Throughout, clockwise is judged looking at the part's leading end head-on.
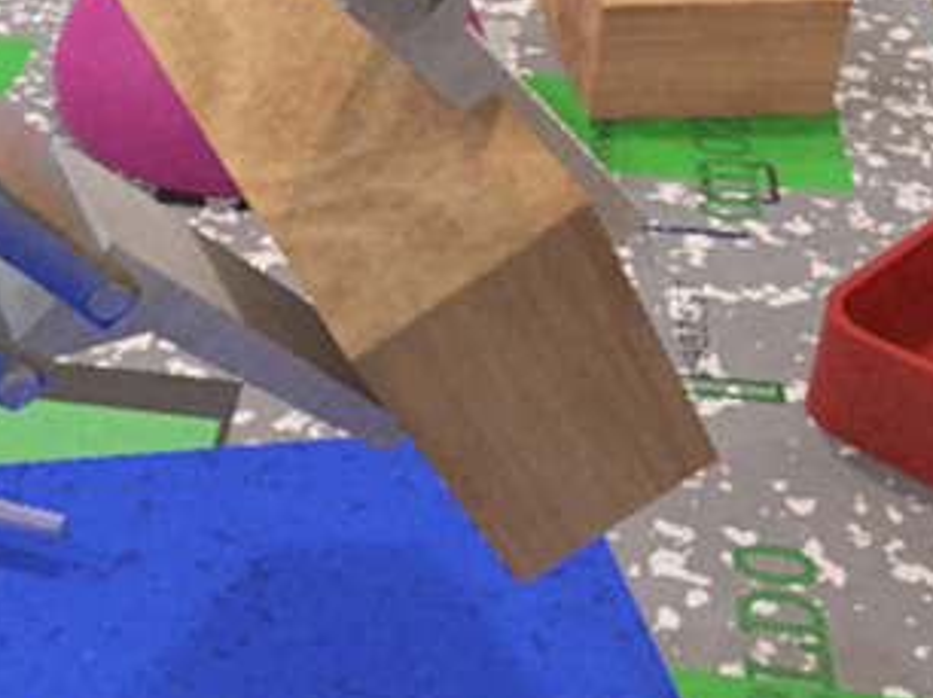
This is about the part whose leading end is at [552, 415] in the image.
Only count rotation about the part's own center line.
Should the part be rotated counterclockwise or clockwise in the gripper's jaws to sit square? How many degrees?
14° counterclockwise

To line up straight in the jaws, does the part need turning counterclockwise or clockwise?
counterclockwise
